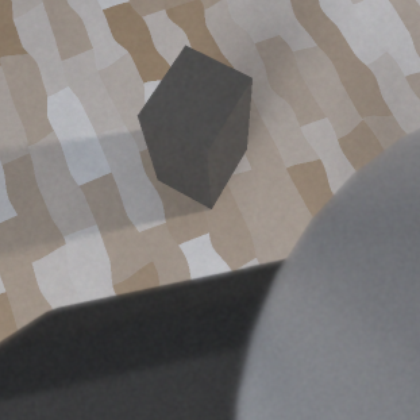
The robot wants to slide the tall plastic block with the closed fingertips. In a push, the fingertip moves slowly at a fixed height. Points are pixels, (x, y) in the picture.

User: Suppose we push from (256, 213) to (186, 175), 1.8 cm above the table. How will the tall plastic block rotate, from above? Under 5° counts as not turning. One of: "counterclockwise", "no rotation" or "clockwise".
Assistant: clockwise
